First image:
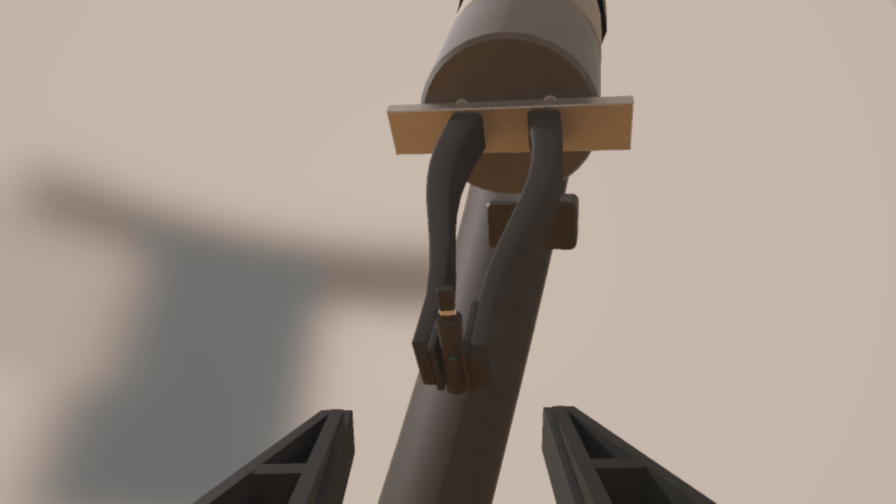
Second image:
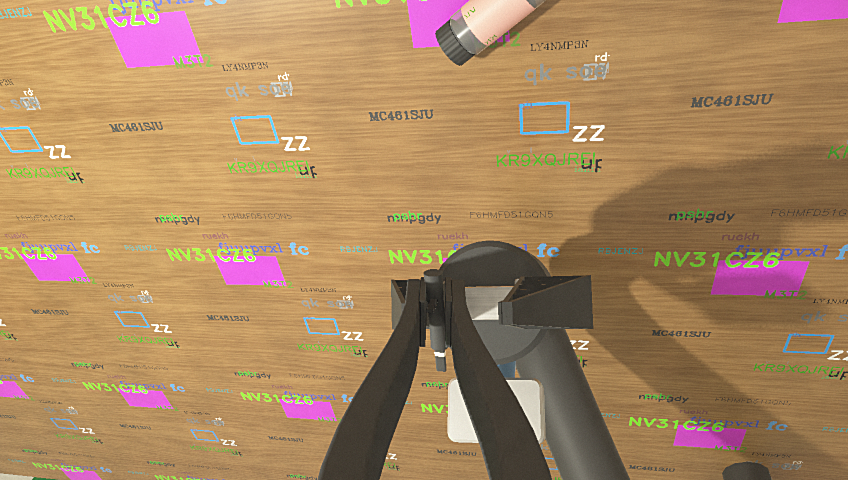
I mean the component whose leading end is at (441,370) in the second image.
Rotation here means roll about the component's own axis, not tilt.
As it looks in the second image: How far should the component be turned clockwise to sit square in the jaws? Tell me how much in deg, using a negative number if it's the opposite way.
-11.1

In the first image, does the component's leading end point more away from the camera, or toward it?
toward
